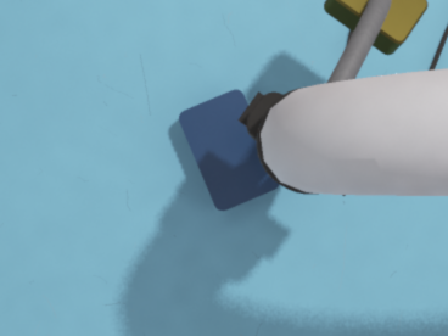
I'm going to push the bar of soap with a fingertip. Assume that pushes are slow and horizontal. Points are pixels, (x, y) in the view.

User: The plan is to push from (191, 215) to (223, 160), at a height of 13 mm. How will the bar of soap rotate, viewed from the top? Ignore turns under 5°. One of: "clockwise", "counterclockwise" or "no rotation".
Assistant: counterclockwise
